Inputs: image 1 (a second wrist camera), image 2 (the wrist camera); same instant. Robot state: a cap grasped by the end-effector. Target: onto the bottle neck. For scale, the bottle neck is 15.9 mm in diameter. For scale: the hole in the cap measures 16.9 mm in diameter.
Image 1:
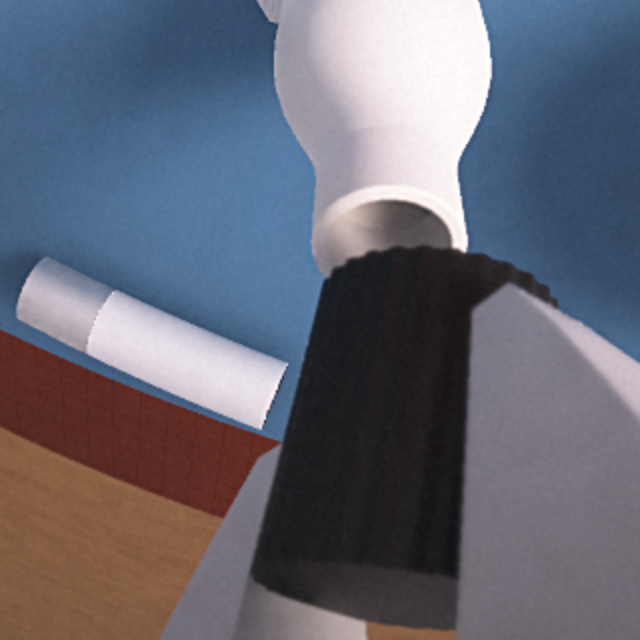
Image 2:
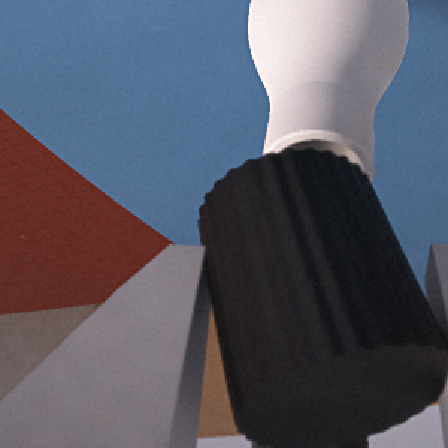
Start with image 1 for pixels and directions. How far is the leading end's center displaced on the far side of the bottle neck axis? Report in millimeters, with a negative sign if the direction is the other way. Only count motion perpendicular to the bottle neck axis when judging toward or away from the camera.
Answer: -0.3
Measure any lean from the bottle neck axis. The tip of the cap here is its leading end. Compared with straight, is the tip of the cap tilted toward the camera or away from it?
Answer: The tip is tilted 13.3° toward the camera.
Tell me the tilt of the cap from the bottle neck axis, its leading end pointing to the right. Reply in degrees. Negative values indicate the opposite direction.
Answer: 11.2
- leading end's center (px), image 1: (440, 313)
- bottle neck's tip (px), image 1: (389, 247)
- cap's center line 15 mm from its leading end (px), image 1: (418, 458)
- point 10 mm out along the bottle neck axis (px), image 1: (392, 316)
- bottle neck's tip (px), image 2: (317, 172)
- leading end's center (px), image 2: (286, 212)
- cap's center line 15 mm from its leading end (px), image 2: (316, 306)
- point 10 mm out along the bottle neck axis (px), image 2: (313, 226)
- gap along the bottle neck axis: 10.4 mm
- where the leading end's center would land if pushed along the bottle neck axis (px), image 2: (293, 157)
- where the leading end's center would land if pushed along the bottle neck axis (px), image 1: (432, 242)
